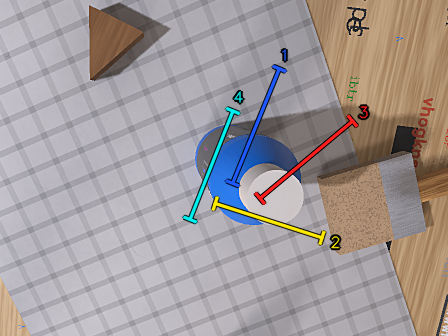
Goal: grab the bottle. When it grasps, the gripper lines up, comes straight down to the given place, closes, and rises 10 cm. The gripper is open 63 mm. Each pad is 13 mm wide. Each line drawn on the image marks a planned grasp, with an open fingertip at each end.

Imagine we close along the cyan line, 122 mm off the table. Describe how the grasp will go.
The fingers miss it, and close on air.
